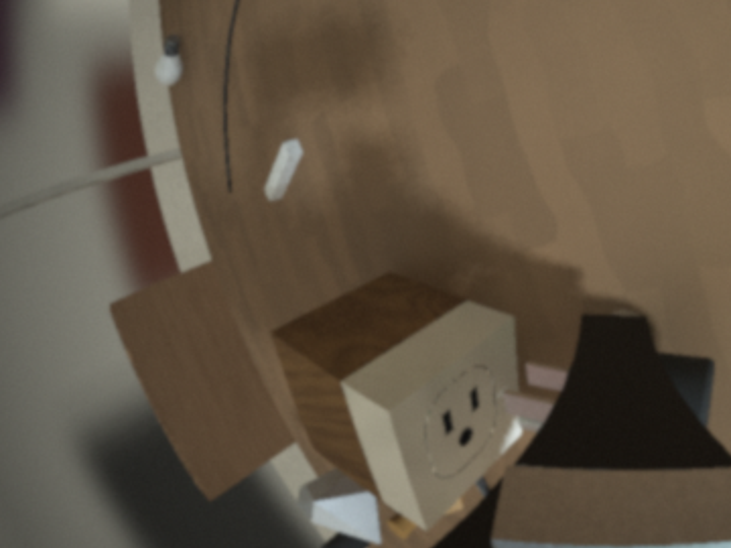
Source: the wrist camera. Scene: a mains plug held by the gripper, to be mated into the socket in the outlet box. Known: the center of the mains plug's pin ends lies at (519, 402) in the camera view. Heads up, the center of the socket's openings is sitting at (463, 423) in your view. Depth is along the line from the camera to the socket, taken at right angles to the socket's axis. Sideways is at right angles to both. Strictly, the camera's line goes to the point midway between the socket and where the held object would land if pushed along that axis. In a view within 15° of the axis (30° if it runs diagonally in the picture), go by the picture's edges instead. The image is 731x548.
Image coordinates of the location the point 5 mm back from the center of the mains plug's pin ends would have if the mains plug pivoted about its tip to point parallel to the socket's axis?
(535, 408)
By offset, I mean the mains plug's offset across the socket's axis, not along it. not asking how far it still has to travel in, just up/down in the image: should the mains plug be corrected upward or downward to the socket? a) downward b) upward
a
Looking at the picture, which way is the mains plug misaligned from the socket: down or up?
Up
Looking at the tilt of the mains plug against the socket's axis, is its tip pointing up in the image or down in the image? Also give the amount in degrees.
9° down
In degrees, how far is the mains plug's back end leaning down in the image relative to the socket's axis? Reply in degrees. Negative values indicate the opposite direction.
-9
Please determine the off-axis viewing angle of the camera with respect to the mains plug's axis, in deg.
66
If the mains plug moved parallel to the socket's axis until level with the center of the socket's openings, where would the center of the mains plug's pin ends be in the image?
(452, 373)
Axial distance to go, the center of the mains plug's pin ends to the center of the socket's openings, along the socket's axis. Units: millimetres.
22.2 mm
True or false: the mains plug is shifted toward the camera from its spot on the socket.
True
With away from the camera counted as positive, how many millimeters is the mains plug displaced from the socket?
-16.0 mm
